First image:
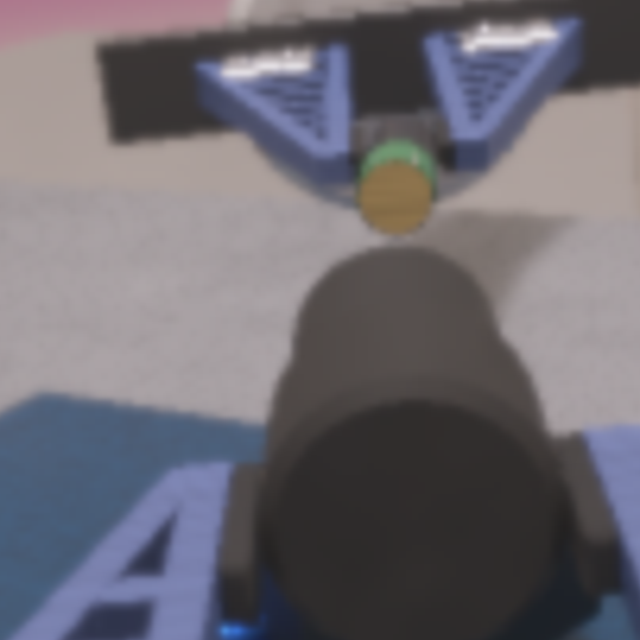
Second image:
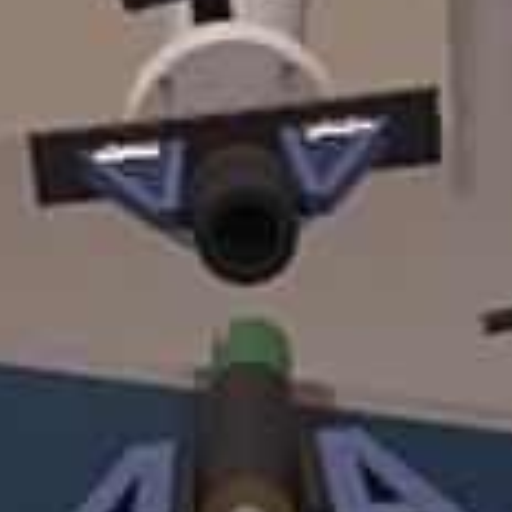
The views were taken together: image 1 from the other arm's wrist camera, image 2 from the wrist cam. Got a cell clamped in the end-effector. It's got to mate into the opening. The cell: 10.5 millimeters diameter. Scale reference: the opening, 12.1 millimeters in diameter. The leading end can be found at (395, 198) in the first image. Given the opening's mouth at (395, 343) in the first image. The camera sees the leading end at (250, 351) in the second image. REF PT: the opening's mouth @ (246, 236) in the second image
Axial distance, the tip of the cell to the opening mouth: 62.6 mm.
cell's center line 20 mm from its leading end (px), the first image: (399, 173)
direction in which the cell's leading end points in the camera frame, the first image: [-0.11, 0.30, -0.95]
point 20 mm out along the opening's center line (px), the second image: (250, 262)
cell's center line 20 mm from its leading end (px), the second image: (249, 416)
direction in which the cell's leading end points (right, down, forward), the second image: [0.12, -0.42, 0.90]
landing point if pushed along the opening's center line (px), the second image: (237, 246)
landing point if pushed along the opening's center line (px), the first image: (416, 359)
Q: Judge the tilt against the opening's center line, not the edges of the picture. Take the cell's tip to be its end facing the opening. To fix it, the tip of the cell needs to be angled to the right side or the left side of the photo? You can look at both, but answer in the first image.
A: It needs to be angled to the right side.
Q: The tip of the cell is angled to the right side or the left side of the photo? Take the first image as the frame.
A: It is angled to the left side.
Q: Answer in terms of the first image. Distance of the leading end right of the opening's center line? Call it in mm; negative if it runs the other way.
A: 1.8
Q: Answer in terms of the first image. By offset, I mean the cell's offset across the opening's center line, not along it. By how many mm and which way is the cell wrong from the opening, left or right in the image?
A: 1.8 mm right
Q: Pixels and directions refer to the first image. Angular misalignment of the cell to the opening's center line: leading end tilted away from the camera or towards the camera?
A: towards
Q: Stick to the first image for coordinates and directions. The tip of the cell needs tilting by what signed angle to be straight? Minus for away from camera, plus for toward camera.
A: -4°
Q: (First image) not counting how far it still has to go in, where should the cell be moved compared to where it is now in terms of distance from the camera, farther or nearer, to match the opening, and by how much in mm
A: nearer, 1.8 mm
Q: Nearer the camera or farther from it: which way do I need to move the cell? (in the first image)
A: Nearer the camera.
